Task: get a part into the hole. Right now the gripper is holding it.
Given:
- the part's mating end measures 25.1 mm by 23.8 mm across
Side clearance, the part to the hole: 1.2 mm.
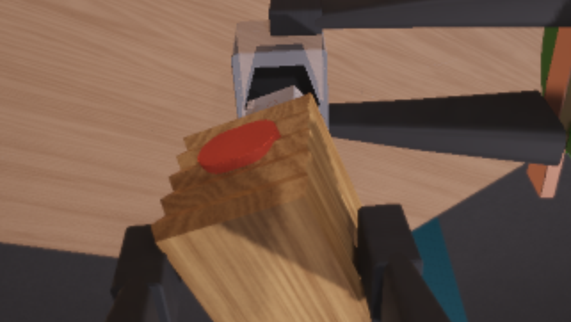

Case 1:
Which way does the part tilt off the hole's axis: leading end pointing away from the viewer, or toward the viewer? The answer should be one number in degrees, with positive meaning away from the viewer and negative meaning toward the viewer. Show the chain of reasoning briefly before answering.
Leading end at (284,119)
50 mm back along its center line: (273,223)
If it were straight, that would be at (286,222)
The difference has a component of 1.3 px away from the viewer
At about 3.1 px/mm, that's 1.3 / 3.1 = 0.4 mm
Its tail end leans asin(0.4 / 50) = 0° that way
So: 0

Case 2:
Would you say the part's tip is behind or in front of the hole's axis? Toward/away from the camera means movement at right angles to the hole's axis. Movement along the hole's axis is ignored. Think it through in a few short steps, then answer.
Leading end at (284,119), hole at (281,96)
Gap along the axis ≈ 26.0 mm
Pushed straight in, it lands at (283,82)
Its miss has a component of 13.9 px toward the viewer
Scale that way ≈ 2.48 px/mm
Offset = 13.9 / 2.48 = 5.6 mm
So: In front

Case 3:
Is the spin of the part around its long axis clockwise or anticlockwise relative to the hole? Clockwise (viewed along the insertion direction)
Anticlockwise

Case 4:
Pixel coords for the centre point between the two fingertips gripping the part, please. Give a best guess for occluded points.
(267,242)

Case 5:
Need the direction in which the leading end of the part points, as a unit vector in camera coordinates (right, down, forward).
[0.04, -0.56, 0.83]
